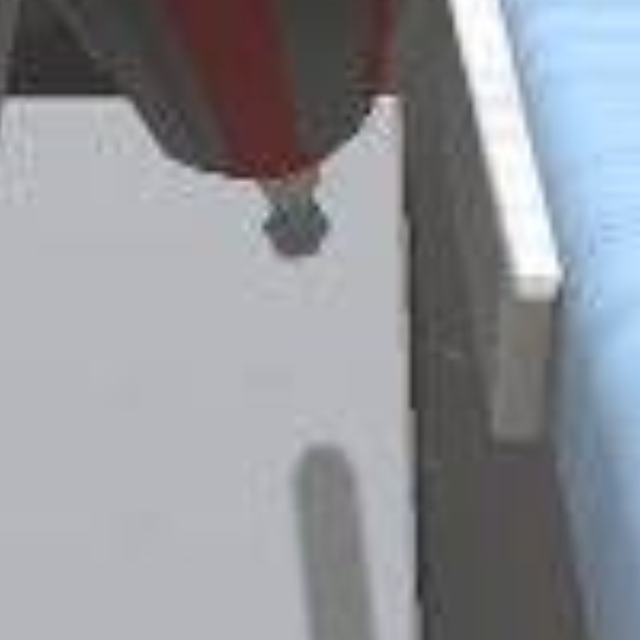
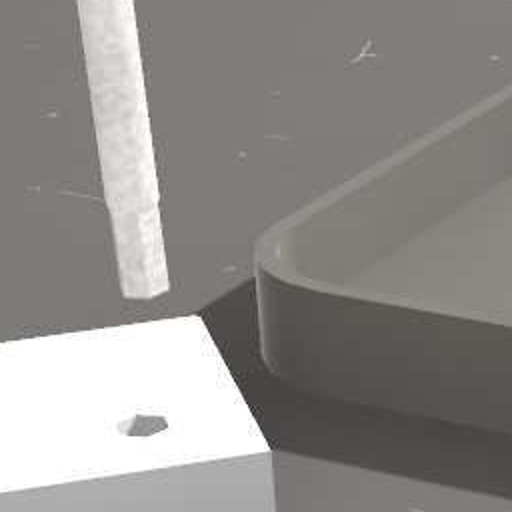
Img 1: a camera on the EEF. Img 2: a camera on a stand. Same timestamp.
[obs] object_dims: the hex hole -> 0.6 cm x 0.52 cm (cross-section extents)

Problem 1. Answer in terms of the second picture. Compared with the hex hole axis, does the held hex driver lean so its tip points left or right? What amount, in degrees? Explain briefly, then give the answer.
Tip at [145, 291]
20 mm back along its center line: [119, 107]
If it were straight, that would be at [127, 106]
The difference has a component of 7.7 px left
At about 10.18 px/mm, that's 7.7 / 10.18 = 0.8 mm
Its tail end leans asin(0.8 / 20) = 2° that way, so its tip points right
Answer: right, 2°
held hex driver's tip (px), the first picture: [289, 180]
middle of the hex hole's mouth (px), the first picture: [296, 227]
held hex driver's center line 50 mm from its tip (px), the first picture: [262, 76]
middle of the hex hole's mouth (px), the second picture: [142, 425]
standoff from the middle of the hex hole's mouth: 14.9 mm
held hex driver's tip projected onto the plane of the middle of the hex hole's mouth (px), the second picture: [157, 422]
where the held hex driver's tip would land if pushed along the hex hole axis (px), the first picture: [294, 207]
